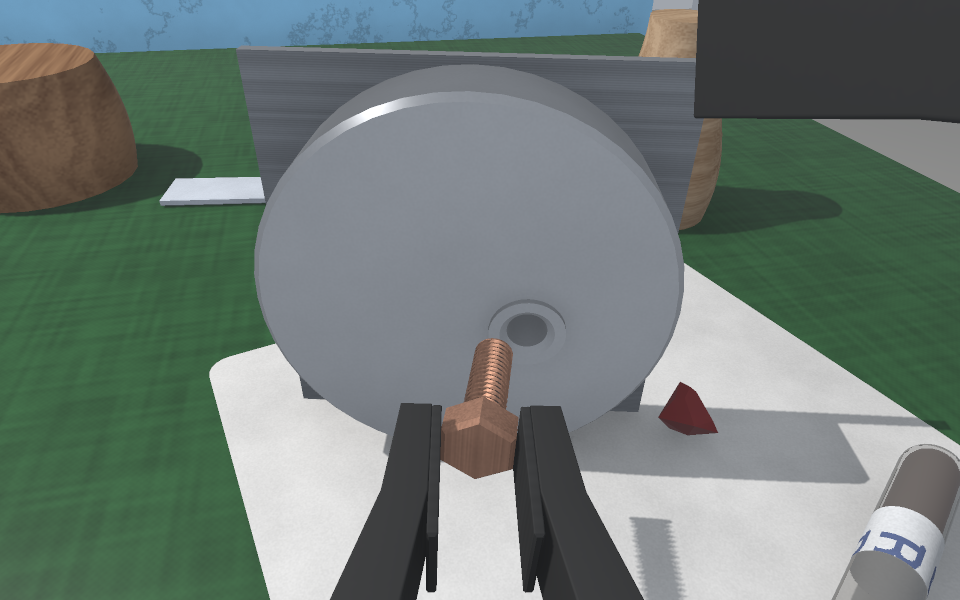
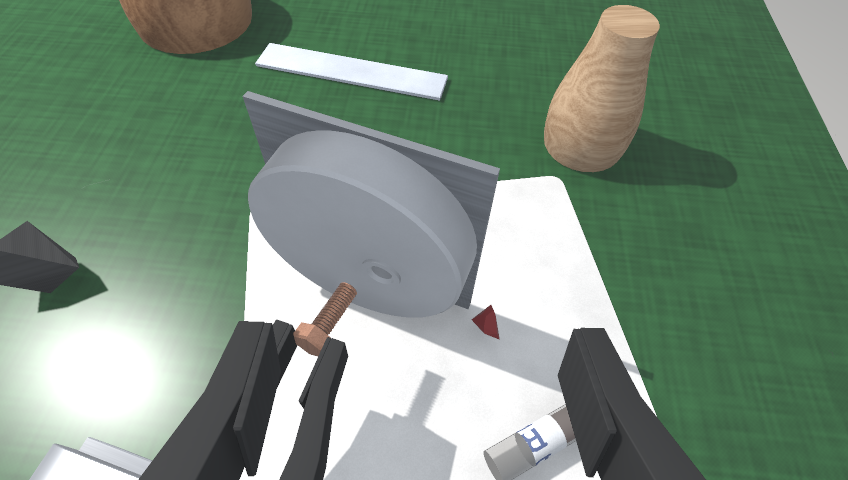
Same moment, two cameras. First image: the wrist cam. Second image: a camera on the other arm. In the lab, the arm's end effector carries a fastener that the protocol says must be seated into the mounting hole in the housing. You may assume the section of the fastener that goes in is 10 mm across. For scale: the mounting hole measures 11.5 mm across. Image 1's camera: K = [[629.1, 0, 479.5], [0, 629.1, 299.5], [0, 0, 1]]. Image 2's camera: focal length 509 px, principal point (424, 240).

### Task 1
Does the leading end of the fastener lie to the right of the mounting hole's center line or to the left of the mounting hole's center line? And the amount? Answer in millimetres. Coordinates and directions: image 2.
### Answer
Left, 10.6 mm
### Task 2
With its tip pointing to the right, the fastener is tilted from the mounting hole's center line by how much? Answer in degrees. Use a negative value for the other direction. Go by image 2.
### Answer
+5
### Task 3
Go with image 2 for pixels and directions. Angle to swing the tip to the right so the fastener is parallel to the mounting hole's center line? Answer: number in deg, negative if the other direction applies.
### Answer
-5
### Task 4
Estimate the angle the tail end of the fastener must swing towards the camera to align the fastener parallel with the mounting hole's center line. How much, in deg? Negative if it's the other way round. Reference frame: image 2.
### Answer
-2
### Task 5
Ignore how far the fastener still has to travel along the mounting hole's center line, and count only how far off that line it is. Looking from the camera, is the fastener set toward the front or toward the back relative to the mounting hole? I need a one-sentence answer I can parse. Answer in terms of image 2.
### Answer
It is set toward the front.
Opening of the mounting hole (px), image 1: (527, 335)
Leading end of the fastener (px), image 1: (493, 353)
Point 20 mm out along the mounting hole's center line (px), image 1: (528, 383)
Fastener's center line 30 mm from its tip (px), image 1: (479, 435)
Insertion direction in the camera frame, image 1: [0.04, -0.57, 0.82]
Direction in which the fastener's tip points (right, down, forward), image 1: [0.12, -0.51, 0.85]
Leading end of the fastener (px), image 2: (348, 288)
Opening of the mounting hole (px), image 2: (380, 275)
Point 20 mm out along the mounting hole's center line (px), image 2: (363, 307)
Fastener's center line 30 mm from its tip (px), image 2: (314, 337)
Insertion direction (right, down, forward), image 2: [0.37, -0.76, 0.53]
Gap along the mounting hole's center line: 15.9 mm
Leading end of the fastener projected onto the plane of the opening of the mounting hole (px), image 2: (363, 263)
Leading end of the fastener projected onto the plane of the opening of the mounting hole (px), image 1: (495, 316)
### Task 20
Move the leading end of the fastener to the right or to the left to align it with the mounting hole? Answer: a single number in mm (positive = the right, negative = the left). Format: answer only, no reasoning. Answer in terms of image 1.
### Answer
+8.9
